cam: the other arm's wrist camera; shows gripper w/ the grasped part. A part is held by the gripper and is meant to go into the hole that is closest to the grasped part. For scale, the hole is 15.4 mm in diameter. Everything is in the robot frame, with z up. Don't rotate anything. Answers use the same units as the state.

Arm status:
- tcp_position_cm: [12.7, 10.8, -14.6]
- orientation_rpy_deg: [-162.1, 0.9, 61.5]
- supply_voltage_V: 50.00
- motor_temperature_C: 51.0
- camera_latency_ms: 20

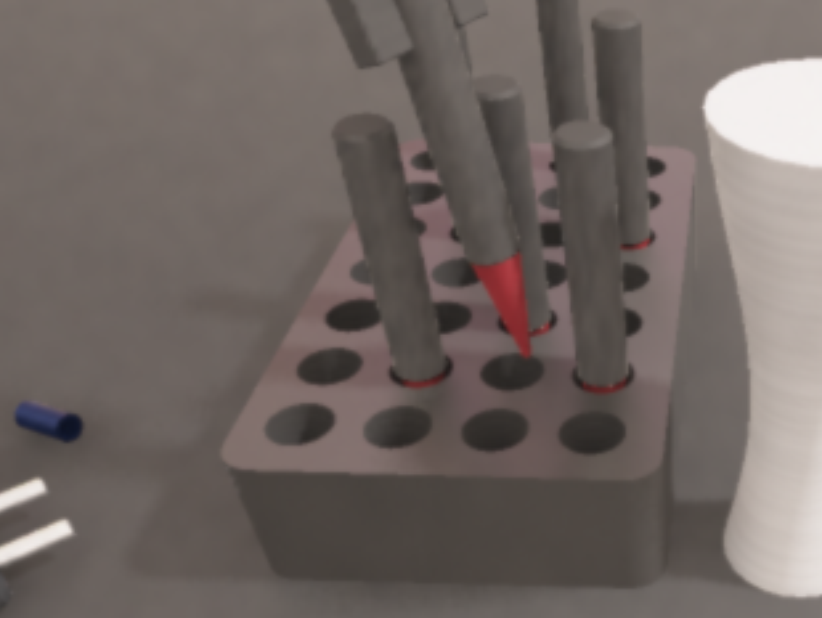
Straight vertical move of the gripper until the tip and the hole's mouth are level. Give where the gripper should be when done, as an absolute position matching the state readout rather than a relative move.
[12.7, 10.8, -15.5]
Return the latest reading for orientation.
[-162.1, 0.9, 61.5]
